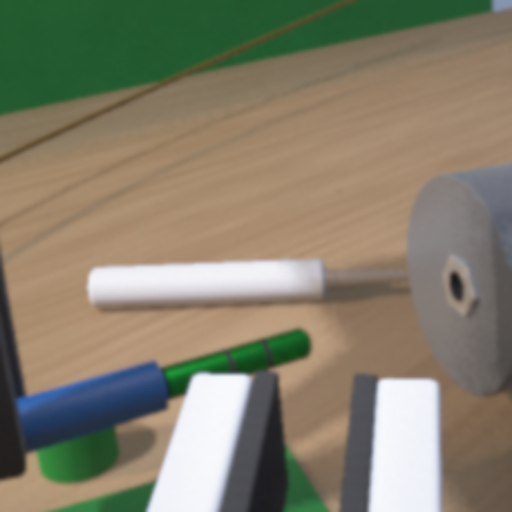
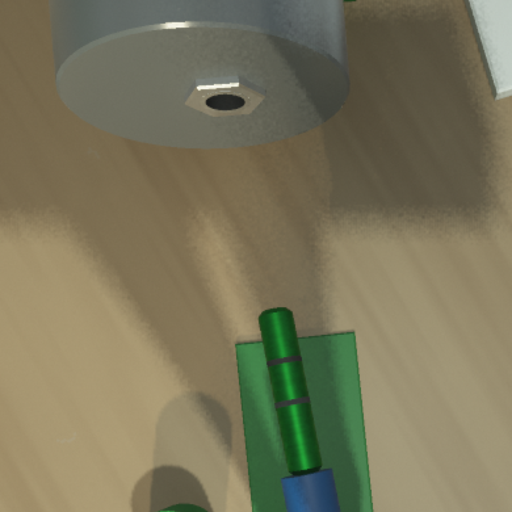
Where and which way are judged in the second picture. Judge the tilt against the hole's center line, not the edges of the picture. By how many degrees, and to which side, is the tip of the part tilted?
6° to the left

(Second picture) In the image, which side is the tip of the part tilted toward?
Left

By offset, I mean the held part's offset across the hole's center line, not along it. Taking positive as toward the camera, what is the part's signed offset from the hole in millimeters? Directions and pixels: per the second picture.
-1.3 mm

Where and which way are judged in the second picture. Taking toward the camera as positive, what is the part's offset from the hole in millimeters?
-1.3 mm

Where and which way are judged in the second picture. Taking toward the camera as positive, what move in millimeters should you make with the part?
1.3 mm

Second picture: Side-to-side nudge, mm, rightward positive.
-5.5 mm

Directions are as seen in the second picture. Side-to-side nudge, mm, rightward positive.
-5.5 mm

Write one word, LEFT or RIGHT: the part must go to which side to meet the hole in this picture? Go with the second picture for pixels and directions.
LEFT
